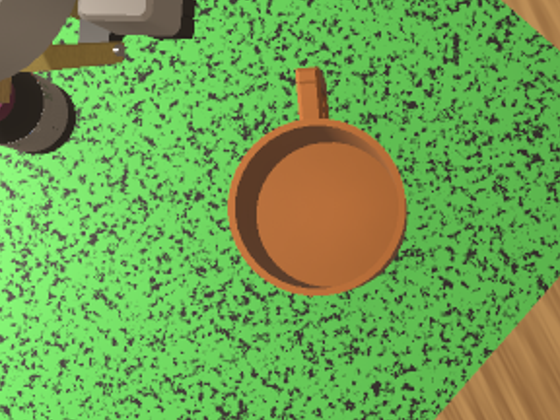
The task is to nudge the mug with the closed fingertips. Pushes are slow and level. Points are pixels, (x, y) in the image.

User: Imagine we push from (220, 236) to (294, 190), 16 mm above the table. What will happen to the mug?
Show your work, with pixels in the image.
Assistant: In the image, it goes mostly right.
The center of mass is at (323, 200).
The push's line passes above the center of mass.
Pushing right, above the center of mass, turns it clockwise.
Answer: It slides, and turns clockwise by about 15° (seen from above).
